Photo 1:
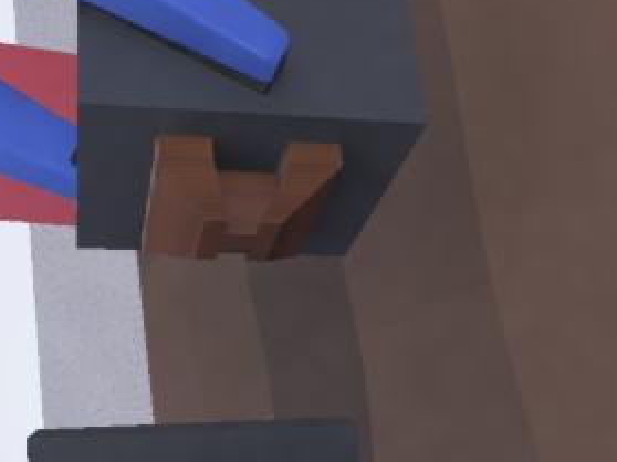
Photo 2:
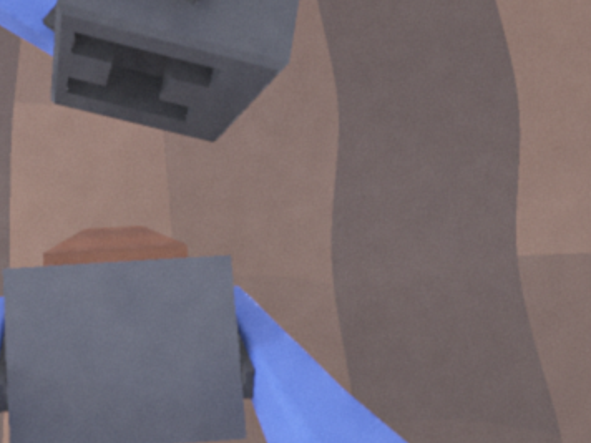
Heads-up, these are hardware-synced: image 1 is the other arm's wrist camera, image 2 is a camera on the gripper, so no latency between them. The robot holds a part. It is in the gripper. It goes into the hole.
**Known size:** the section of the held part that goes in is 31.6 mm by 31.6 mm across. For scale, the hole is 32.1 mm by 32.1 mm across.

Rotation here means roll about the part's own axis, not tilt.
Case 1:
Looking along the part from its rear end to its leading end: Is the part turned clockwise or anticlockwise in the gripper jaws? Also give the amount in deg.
1° anticlockwise
